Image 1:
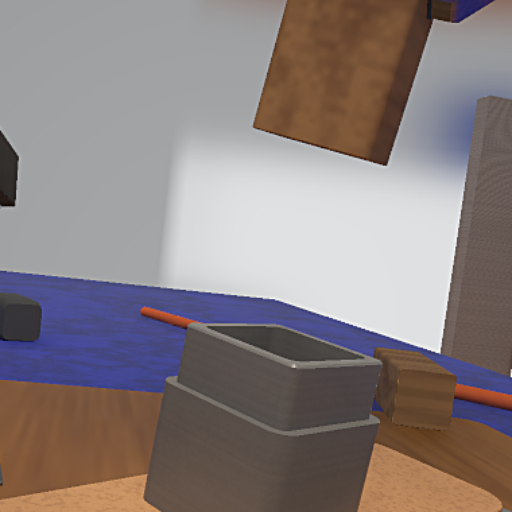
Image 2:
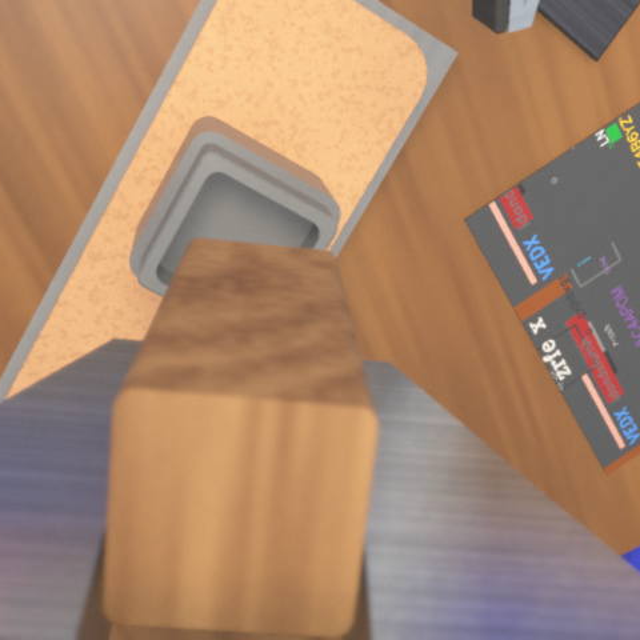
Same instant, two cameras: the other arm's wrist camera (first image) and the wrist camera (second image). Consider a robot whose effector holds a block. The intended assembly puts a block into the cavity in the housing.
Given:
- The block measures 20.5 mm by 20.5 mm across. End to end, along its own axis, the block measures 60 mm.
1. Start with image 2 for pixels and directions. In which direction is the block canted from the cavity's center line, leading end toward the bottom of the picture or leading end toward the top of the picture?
down

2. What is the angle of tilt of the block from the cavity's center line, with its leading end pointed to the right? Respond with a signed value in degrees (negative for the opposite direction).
5

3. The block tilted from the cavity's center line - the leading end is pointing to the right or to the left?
right

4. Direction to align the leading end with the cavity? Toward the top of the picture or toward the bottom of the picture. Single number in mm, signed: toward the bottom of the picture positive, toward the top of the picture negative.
0.0

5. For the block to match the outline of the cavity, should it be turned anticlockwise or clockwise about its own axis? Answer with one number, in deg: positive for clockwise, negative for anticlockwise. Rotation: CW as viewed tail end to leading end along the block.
24

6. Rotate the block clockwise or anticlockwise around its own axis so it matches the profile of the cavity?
clockwise

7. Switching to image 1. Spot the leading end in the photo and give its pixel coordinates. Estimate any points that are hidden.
[322, 147]

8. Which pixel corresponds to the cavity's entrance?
[286, 342]

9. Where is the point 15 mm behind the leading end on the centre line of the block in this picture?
[348, 59]

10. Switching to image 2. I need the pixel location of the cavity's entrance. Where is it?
[238, 253]

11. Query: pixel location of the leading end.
[256, 315]

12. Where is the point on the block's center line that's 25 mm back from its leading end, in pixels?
[251, 374]

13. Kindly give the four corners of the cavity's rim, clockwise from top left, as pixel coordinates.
[212, 166], [324, 228], [262, 334], [151, 277]

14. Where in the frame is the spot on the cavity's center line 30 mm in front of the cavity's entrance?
[247, 305]

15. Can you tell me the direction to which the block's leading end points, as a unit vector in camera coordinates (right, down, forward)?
[-0.07, -0.27, 0.96]

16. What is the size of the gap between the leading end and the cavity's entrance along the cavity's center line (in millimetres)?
34.8

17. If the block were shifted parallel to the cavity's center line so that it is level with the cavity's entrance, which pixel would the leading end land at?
[244, 252]

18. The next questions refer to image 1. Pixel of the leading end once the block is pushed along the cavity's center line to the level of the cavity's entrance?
[280, 340]
